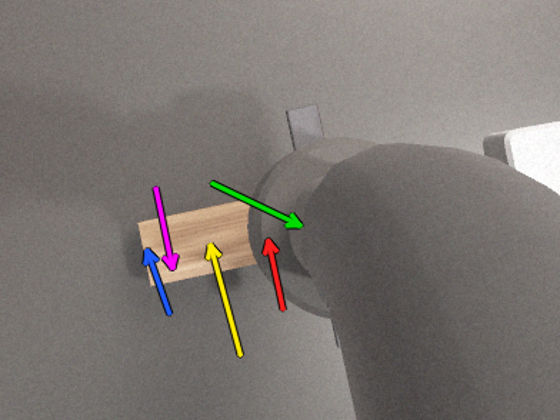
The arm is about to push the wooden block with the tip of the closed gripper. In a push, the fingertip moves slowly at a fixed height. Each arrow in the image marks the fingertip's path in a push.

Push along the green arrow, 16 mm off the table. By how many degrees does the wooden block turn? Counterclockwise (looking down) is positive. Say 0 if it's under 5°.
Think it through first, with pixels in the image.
The push goes from (212, 183) to (299, 225).
In the image, it goes mostly right.
The center of mass is at (209, 239).
The push's line passes above the center of mass.
Pushing right, above the center of mass, turns it clockwise.
Answer: -22
